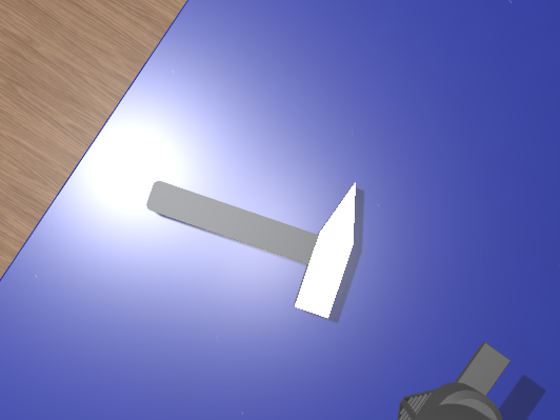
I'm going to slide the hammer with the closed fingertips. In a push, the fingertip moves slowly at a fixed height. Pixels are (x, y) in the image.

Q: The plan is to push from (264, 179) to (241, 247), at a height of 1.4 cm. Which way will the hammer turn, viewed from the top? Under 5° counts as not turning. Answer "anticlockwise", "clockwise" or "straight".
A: anticlockwise
